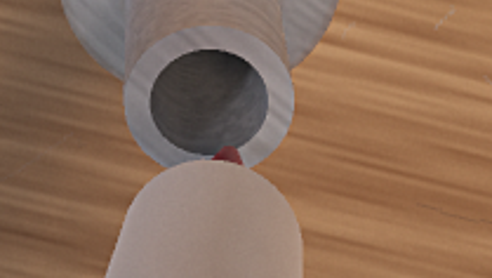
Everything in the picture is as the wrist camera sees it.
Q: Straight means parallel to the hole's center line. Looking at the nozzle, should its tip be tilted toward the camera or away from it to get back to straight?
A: toward
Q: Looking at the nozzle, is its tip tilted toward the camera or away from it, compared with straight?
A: away
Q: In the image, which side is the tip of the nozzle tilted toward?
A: Right
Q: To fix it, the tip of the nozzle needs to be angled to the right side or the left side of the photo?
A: It needs to be angled to the left side.
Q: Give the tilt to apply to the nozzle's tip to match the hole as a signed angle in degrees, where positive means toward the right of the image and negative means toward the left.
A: -5°
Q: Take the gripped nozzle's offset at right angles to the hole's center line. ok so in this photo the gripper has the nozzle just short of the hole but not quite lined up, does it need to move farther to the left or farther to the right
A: farther to the left
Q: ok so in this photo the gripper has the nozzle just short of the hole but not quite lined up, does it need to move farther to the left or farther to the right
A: farther to the left
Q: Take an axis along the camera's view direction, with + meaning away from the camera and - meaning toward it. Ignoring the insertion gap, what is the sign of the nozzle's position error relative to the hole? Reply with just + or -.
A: +
